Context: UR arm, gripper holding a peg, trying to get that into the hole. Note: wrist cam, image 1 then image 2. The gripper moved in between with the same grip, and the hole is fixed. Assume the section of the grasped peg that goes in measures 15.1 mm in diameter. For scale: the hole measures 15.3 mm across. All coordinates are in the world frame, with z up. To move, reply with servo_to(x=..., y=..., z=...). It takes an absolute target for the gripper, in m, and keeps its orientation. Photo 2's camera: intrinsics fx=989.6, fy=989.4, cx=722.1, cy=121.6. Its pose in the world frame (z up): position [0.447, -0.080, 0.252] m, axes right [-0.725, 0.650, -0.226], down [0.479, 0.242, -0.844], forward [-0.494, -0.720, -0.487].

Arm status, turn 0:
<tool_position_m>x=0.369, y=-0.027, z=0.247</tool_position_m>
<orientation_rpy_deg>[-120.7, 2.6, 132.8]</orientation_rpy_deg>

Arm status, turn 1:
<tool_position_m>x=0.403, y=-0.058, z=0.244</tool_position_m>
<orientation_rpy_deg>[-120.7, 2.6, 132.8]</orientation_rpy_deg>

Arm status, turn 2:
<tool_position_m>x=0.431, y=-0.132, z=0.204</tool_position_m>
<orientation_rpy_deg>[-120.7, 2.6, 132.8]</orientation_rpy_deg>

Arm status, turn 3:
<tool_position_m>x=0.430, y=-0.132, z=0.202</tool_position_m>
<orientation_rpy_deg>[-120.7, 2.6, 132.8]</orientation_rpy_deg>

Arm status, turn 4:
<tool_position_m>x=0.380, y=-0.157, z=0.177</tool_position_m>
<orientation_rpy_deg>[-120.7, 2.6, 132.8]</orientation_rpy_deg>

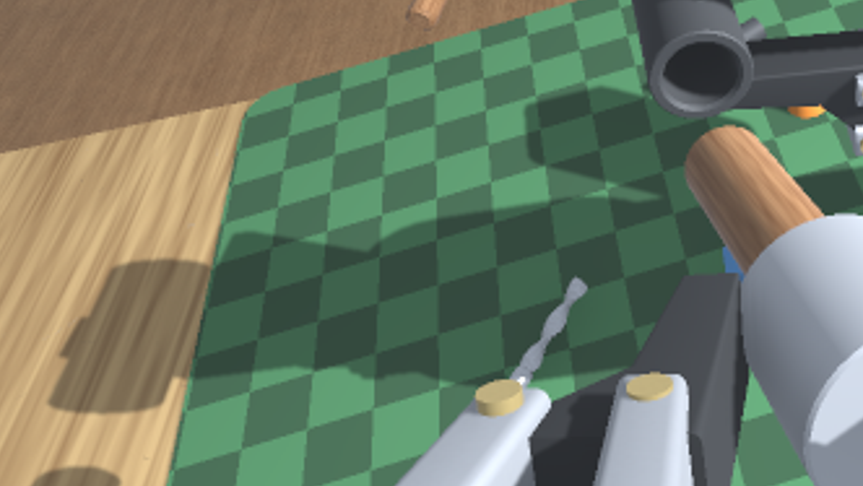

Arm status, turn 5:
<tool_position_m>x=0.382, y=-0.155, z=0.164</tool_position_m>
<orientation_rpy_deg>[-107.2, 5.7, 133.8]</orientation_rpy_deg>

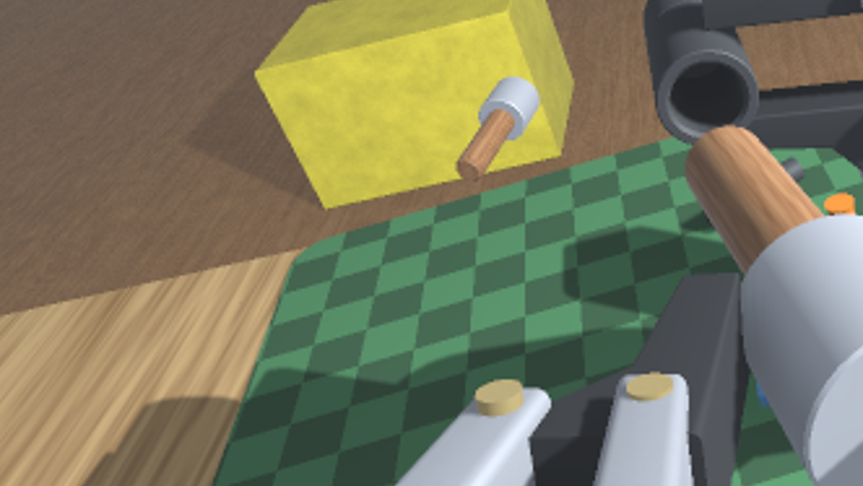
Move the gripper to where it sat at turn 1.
servo_to(x=0.403, y=-0.058, z=0.244)
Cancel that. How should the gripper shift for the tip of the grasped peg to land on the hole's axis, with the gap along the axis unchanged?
servo_to(x=0.382, y=-0.155, z=0.166)
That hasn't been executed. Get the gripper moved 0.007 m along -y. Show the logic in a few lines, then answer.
Now at x=0.382, y=-0.155, z=0.164
Move by x=0.000, y=-0.007, z=0.000
x: 0.382 + 0.000 = 0.382
y: -0.155 - 0.007 = -0.162
z: 0.164 + 0.000 = 0.164
So: servo_to(x=0.382, y=-0.162, z=0.164)
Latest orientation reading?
[-107.2, 5.7, 133.8]
